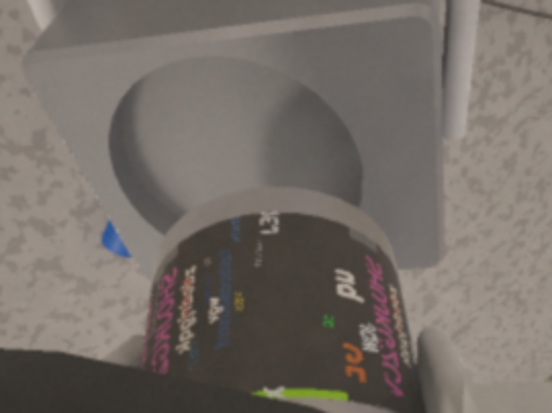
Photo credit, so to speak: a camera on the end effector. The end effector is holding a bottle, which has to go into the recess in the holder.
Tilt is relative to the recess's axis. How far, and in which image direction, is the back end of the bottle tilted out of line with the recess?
8.8° to the right
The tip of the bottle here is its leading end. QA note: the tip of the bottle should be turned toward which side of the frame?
Right
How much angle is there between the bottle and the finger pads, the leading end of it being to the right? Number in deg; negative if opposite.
-4.5
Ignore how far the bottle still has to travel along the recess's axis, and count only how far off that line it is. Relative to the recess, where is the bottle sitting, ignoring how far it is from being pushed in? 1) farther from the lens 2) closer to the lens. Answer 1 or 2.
1
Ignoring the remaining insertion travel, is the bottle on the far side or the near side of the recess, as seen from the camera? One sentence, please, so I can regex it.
It is on the far side.
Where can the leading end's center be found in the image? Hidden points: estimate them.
[277, 275]
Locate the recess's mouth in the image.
[237, 179]
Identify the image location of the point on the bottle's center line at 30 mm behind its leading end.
[281, 383]
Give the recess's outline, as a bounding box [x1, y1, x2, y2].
[108, 56, 363, 267]
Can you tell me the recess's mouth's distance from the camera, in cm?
15.7 cm
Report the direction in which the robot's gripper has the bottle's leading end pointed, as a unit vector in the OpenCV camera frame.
[-0.09, -0.80, 0.60]
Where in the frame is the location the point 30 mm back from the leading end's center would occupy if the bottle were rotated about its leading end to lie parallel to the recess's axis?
[258, 383]
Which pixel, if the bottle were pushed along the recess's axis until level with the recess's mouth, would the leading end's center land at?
[289, 206]
